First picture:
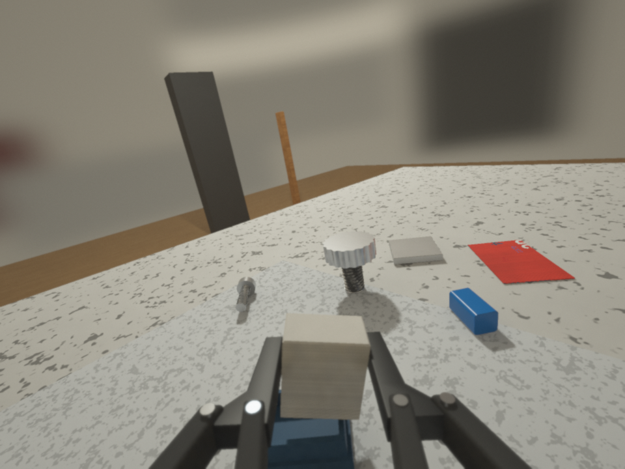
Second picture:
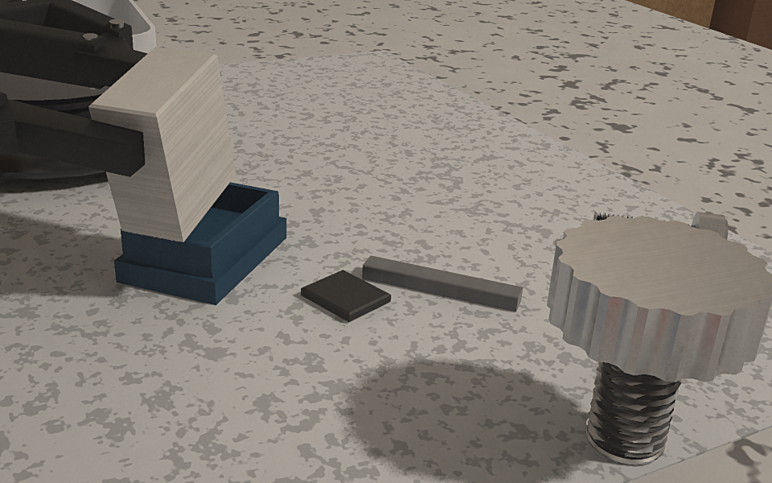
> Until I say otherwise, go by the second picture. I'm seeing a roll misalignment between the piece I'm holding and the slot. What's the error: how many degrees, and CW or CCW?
2° CCW
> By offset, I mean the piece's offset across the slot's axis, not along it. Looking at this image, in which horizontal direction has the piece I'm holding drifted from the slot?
To the left.
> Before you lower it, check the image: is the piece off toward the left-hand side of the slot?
Yes
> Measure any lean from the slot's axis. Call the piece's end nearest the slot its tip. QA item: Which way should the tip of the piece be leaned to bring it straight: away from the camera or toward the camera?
The tip should be leaned 11° toward the camera.
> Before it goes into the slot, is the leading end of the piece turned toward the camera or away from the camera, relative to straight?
away
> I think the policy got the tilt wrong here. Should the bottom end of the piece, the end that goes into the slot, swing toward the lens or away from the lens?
toward
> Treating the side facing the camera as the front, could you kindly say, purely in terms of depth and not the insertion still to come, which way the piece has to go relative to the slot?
Toward the back
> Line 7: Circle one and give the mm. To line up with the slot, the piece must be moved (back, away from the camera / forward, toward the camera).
Back, away from the camera, 11.0 mm
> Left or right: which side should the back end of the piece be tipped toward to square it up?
Right
